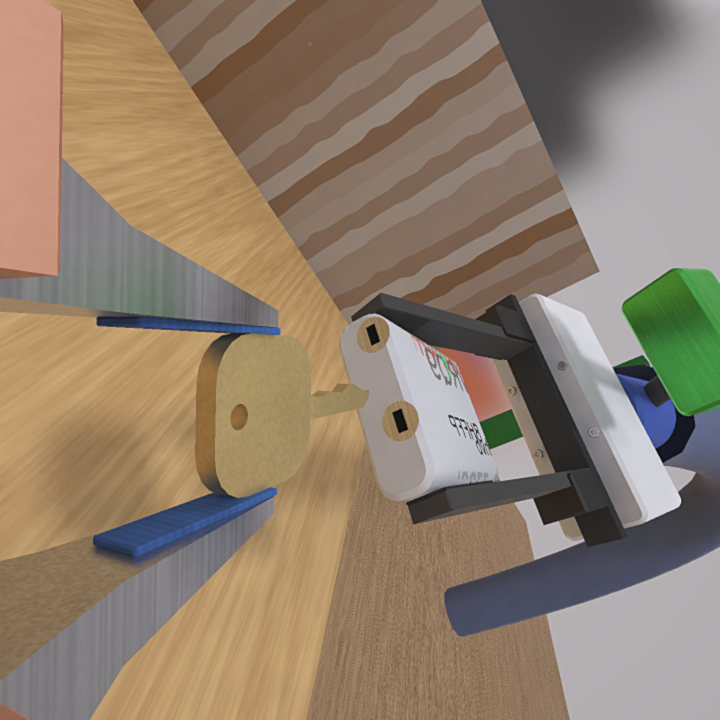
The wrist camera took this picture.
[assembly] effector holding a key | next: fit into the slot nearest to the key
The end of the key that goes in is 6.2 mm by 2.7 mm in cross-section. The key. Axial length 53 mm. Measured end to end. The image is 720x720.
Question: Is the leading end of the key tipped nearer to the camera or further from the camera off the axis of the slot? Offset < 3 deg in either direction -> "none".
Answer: further
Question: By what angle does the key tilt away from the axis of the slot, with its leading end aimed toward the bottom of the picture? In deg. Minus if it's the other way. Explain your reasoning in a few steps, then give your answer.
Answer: Leading end at (363, 393)
50 mm back along its center line: (219, 417)
If it were straight, that would be at (202, 341)
The difference has a component of 68.1 px toward the bottom of the picture
At about 6.61 px/mm, that's 68.1 / 6.61 = 10.3 mm
Its tail end leans asin(10.3 / 50) = 12° that way, so its leading end points toward the top of the picture
Final answer: -12
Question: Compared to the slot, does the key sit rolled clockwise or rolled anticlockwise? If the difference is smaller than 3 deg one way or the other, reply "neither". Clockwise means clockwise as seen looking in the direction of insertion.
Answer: clockwise
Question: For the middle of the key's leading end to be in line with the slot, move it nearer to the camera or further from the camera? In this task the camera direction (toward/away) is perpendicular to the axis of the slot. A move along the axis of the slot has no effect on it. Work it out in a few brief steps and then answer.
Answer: Leading end at (363, 393), slot at (400, 420)
Gap along the axis ≈ 31.0 mm
Pushed straight in, it lands at (416, 410)
Its miss has a component of 13.2 px nearer to the camera
Scale that way ≈ 3.04 px/mm
Offset = 13.2 / 3.04 = 4.3 mm
Final answer: further
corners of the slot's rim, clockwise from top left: (392, 412), (401, 408), (408, 429), (398, 433)
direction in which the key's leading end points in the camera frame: [0.43, -0.01, 0.90]
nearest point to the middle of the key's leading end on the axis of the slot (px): (344, 406)
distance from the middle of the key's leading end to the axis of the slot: 6.2 mm
